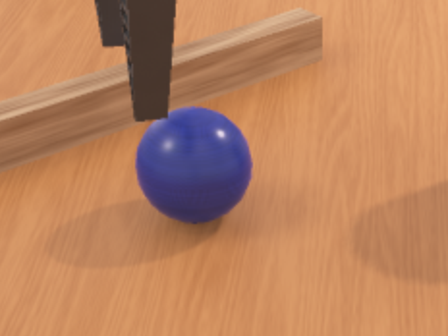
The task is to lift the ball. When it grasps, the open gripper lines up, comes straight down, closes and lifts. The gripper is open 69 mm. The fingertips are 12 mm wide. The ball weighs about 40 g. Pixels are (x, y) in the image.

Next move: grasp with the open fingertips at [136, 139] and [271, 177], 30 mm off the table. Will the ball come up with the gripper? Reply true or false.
true
